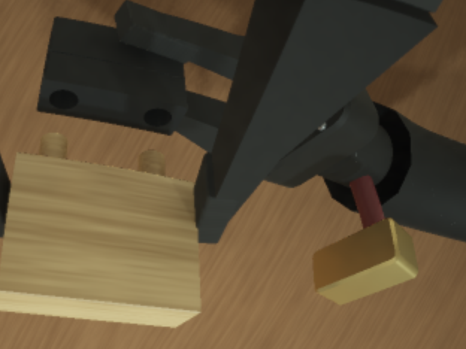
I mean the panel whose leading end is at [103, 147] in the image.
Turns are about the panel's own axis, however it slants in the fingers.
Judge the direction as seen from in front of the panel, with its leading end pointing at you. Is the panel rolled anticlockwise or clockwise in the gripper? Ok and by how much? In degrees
Anticlockwise, 15°

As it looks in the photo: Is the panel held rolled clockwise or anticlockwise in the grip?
Clockwise

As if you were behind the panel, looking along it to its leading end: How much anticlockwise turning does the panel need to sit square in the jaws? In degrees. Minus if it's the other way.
+15

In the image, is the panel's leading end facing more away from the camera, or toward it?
Away

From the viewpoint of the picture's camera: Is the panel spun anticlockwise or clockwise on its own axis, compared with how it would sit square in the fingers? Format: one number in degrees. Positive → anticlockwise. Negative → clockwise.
-15
